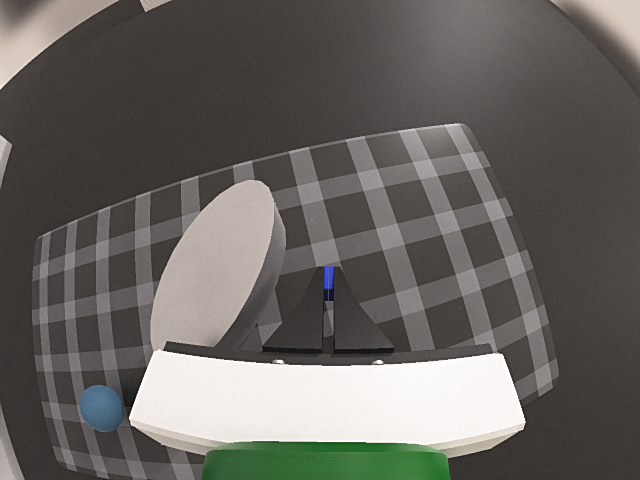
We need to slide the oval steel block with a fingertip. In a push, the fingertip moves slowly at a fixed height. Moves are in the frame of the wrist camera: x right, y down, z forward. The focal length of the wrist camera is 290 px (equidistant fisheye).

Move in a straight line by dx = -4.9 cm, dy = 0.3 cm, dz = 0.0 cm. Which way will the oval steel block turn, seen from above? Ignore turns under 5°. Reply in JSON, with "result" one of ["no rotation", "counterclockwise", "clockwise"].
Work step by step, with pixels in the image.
The push goes from [328, 272] to [234, 277].
In the image, it goes mostly left.
The center of mass is at [223, 279].
The push's line passes through the center of mass.
Pushing left, through the center of mass, slides it with almost no turn.
Answer: {"result": "no rotation"}

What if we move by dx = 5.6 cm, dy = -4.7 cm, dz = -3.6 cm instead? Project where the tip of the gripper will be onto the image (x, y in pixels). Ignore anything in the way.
[462, 166]

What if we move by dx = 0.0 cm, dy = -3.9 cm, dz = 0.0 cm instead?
[329, 194]

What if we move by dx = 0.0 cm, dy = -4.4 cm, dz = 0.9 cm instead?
[328, 188]
